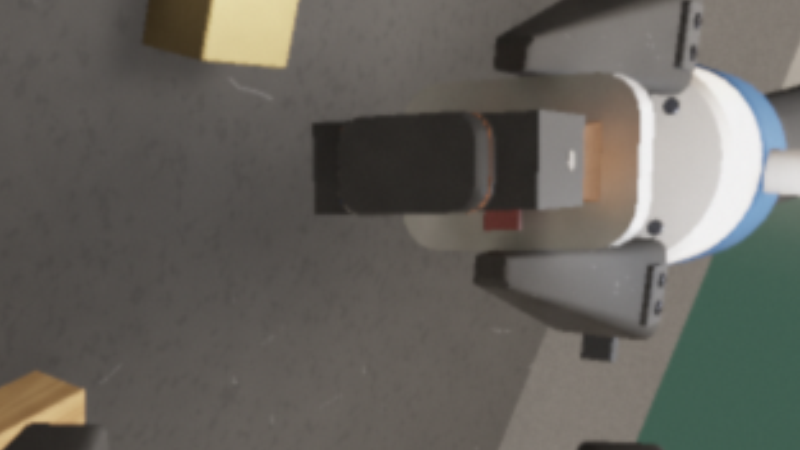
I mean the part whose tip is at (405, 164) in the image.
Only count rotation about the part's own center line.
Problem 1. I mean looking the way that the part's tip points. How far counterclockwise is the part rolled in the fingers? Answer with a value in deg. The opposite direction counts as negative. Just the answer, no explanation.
-5
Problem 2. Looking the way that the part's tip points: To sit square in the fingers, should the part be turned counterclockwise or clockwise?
Counterclockwise
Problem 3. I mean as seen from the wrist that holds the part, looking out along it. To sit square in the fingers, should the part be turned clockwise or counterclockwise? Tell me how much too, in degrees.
5° counterclockwise
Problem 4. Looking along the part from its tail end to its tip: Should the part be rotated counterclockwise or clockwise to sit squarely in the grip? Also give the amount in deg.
5° counterclockwise
